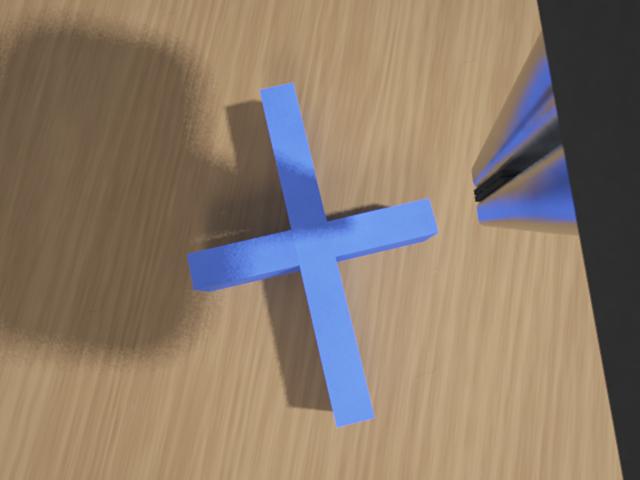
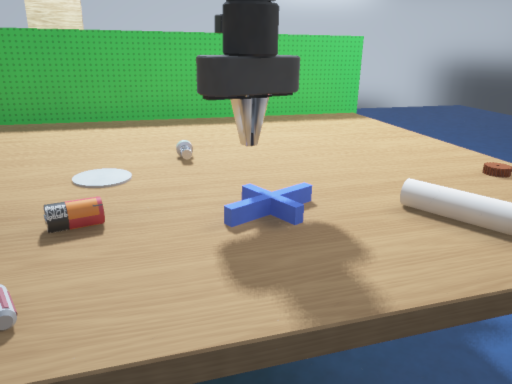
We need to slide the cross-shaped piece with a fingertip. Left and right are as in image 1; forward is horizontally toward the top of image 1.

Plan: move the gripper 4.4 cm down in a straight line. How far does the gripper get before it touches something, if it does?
All the way
